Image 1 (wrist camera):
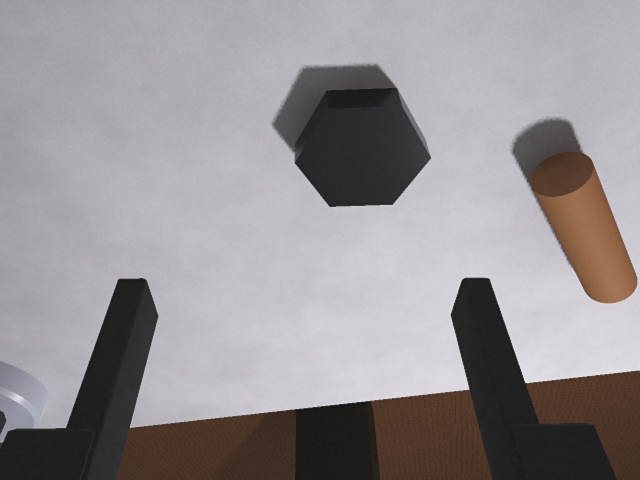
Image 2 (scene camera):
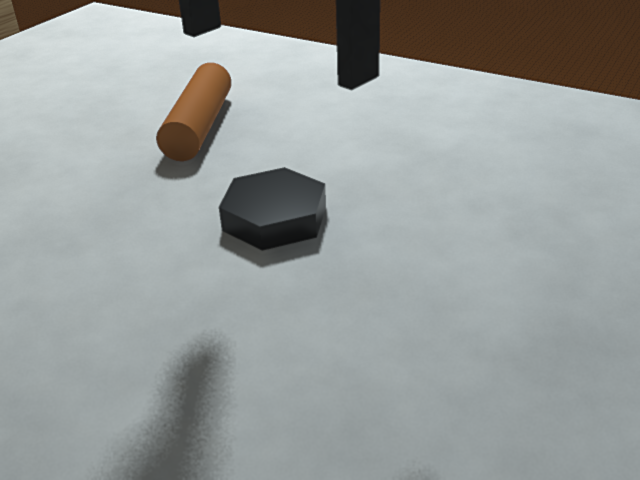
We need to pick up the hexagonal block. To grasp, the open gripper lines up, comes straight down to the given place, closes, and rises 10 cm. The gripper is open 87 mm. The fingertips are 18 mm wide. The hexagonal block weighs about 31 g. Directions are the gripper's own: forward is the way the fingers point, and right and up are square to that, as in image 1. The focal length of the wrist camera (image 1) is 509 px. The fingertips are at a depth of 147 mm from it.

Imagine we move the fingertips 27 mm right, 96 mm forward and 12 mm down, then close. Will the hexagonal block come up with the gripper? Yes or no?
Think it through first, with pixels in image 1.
Open fingertips: [268, 143] and [464, 144]
Their height above the table: 7 mm
Way in: clear.
The fingers overlap it by 8 mm from their tips.
Width at the pads: 59 mm
Once gripped, the pads press on it head-on.
Weight: about 31 g
Center of mass: [361, 150], 3 mm horizontally from the middle of where it's gripped
The pads can hold that.
Answer: Yes

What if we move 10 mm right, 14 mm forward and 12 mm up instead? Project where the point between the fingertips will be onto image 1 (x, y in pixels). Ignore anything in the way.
[341, 233]

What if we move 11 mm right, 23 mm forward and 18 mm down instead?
[337, 278]
